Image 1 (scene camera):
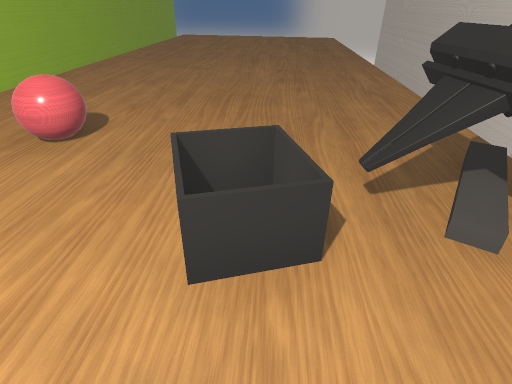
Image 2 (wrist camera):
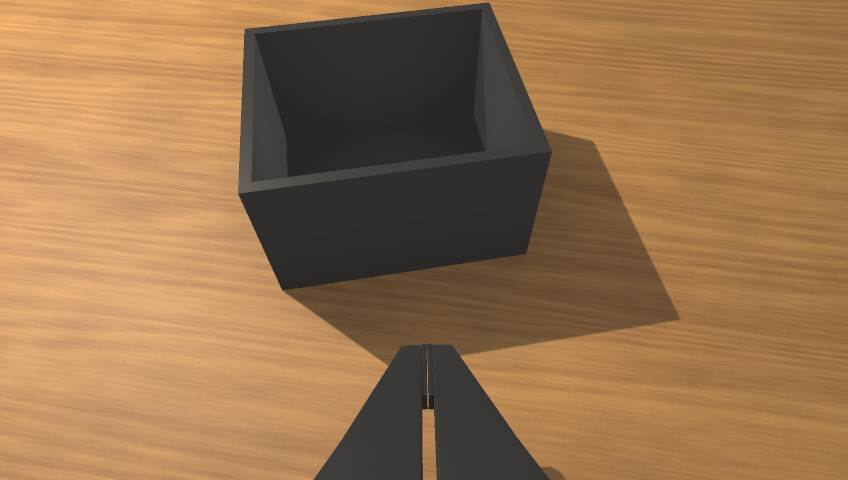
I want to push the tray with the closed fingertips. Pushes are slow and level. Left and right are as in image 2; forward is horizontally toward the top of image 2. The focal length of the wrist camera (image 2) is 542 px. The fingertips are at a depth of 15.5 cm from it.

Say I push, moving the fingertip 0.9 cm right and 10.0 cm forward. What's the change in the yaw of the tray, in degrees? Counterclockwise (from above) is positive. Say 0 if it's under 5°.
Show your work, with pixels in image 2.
The push goes from (426, 350) to (448, 112).
In image 2, it goes mostly up.
The center of mass is at (388, 153). Projected to the push's height, it's at (386, 125).
The push's line passes right of the center of mass.
Pushing up, right of the center of mass, turns it counterclockwise.
Answer: 26
